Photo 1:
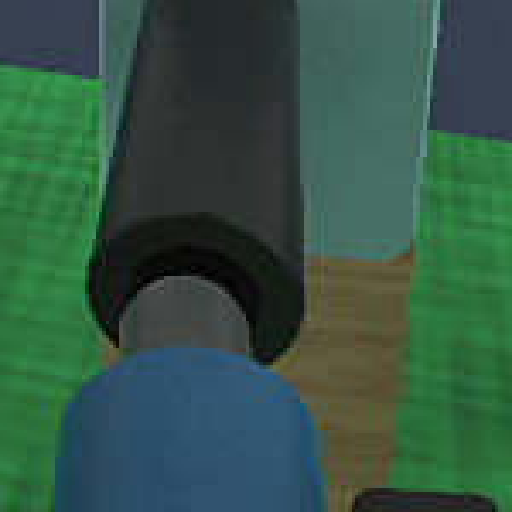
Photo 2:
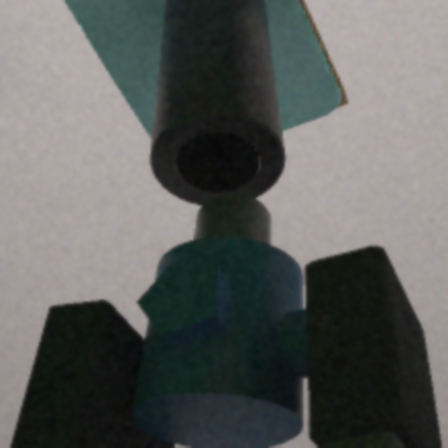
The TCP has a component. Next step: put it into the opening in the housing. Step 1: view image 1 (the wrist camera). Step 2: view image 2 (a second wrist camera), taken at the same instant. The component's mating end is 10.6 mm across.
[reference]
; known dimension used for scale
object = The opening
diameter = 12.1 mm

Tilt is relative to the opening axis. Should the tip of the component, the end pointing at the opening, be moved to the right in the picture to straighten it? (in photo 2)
No

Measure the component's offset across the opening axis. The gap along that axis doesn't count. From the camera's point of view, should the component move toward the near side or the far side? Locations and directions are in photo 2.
Toward the near side.

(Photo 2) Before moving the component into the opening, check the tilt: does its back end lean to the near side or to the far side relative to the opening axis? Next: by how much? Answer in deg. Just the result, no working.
far side, 4 degrees

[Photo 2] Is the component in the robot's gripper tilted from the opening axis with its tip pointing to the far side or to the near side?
near side
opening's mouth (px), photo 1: [193, 301]
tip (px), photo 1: [183, 321]
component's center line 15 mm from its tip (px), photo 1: [188, 499]
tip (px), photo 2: [234, 213]
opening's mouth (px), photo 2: [217, 163]
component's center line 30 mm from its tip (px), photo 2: [219, 402]
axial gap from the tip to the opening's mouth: 6.4 mm
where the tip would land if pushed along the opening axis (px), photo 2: [233, 183]
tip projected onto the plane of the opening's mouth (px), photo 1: [189, 260]

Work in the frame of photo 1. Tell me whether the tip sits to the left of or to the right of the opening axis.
left

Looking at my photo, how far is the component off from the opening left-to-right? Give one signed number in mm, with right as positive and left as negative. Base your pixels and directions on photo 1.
-0.7 mm

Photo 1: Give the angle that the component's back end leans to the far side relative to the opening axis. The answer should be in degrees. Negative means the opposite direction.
-2

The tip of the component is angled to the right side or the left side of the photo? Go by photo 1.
It is angled to the left side.

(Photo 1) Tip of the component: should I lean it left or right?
Right.
